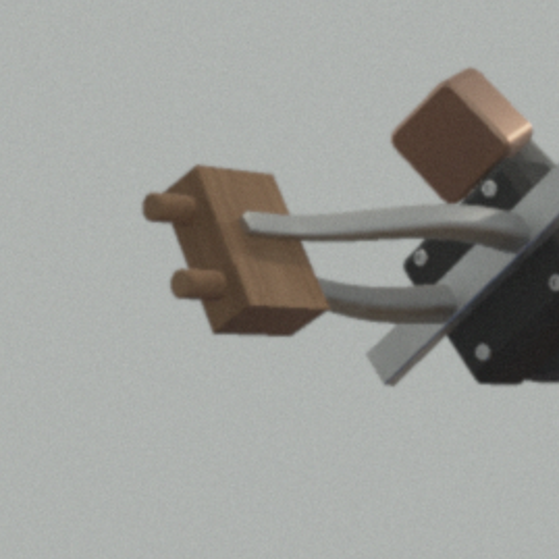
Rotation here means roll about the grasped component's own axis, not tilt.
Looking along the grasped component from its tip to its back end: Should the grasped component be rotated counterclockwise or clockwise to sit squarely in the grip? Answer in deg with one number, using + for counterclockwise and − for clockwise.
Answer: 10

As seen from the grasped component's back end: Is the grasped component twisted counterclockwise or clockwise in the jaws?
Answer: counterclockwise

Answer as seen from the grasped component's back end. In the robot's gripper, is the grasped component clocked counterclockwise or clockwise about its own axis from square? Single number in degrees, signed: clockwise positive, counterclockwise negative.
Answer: -10
